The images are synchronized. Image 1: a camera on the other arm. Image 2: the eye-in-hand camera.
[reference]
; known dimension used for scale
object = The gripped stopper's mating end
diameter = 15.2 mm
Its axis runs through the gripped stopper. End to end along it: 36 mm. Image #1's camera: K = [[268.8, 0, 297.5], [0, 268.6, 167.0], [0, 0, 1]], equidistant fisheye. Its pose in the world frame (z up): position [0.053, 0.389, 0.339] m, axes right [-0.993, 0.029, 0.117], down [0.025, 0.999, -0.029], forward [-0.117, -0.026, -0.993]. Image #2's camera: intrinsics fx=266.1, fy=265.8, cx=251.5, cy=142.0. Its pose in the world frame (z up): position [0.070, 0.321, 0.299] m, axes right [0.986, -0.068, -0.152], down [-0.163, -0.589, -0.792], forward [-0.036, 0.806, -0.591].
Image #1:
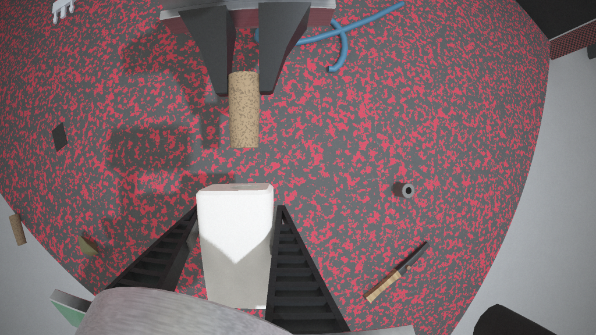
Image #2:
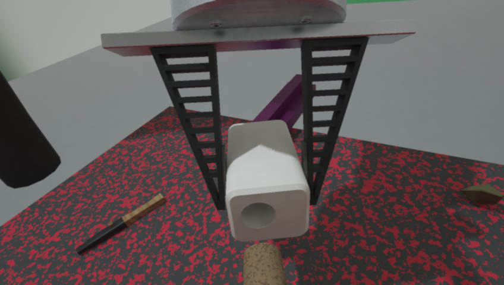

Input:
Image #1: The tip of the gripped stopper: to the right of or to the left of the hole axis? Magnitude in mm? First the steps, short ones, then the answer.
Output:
Leading end at (244, 147), hole at (245, 186)
Gap along the axis ≈ 19.2 mm
Pushed straight in, it lands at (245, 187)
Its miss has a component of 0.0 px left
Scale that way ≈ 2.02 px/mm
Offset = 0.0 / 2.02 = 0.0 mm
Final answer: 0.0 mm
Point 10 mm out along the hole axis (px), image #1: (244, 166)
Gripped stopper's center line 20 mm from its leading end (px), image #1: (244, 107)
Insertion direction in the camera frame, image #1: [0.02, 1.00, 0.06]
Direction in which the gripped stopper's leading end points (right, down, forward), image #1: [0.02, 1.00, 0.06]
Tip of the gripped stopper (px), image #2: (262, 255)
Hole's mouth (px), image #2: (258, 215)
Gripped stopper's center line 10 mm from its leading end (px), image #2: (264, 281)
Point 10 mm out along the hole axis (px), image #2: (260, 234)
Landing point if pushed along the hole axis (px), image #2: (258, 215)
